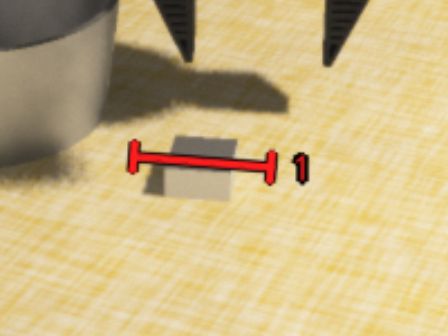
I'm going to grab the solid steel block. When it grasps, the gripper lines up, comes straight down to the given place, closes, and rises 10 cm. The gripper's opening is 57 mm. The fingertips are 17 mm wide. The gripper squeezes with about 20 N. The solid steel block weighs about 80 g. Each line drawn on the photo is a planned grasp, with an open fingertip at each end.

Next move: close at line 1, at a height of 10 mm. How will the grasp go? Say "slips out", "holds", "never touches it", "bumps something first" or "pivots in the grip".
holds
